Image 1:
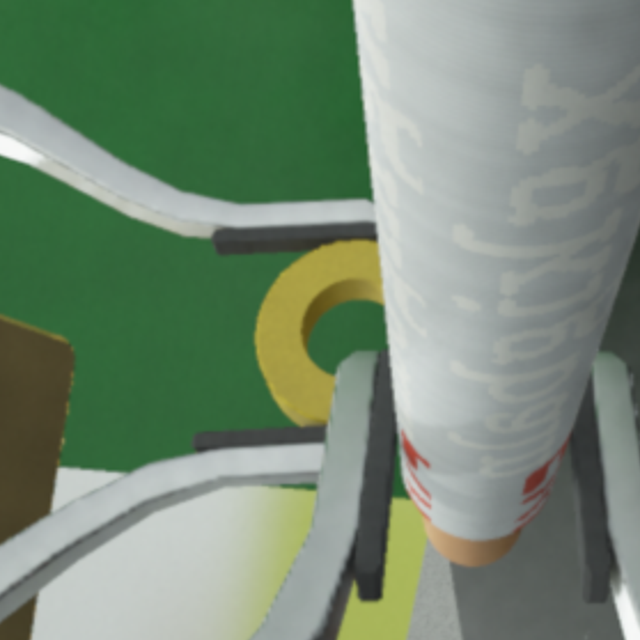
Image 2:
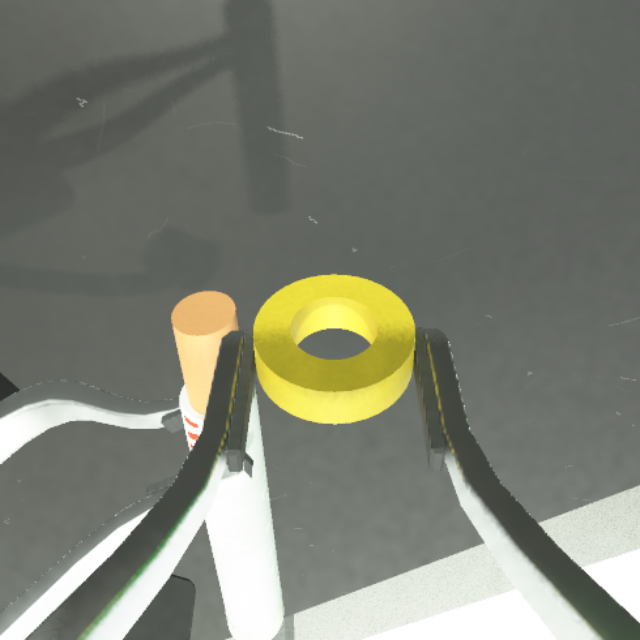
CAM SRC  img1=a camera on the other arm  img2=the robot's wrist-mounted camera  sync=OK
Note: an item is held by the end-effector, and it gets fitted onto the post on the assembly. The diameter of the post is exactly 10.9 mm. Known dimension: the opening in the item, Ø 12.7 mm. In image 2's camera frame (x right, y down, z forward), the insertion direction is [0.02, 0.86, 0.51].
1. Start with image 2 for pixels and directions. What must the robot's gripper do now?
Shift the item 19.9 mm left and 16.8 mm away from the camera. Then push it straight on.
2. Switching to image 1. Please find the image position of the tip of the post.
[473, 511]
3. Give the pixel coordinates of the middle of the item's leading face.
[353, 327]
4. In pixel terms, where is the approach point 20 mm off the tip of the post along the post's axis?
[469, 550]
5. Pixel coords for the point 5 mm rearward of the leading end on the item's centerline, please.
[356, 342]
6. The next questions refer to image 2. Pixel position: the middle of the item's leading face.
[334, 358]
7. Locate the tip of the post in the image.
[203, 312]
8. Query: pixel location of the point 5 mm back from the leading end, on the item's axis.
[334, 334]
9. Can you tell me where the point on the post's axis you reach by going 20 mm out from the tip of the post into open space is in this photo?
[187, 216]
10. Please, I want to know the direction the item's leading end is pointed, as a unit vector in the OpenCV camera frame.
[0.01, 0.87, 0.49]
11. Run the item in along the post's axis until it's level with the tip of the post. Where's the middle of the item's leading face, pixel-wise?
[334, 371]
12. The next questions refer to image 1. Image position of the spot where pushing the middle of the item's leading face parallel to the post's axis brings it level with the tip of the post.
[352, 318]
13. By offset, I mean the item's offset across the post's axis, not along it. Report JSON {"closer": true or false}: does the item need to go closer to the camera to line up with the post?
{"closer": true}
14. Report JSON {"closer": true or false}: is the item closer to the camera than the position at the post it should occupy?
{"closer": false}
